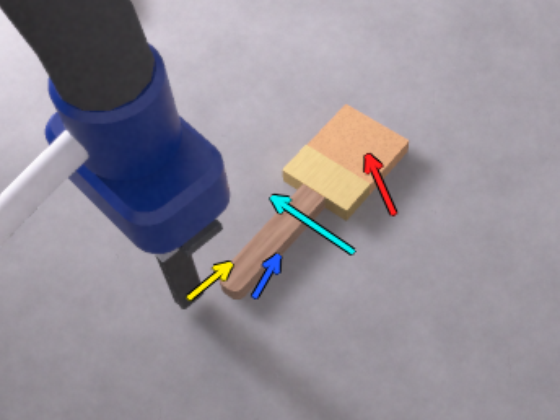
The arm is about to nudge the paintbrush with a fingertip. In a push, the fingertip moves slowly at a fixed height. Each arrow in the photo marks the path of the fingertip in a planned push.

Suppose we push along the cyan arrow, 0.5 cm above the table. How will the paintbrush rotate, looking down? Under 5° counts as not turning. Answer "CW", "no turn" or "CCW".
CW
